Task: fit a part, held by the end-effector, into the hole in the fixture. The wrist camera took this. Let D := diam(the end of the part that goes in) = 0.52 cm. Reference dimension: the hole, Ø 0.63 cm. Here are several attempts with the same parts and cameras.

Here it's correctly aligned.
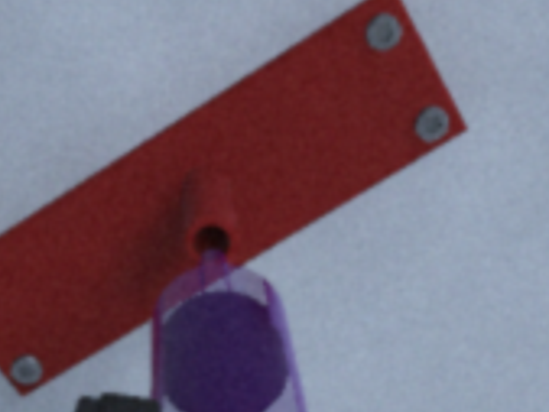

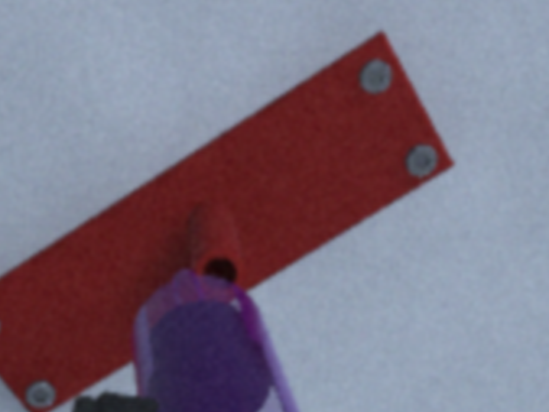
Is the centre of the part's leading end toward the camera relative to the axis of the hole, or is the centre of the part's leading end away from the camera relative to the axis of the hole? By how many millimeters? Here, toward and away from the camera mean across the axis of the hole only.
6.7 mm toward

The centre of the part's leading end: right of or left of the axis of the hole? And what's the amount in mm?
5.9 mm left
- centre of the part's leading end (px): (185, 281)
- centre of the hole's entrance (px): (219, 274)
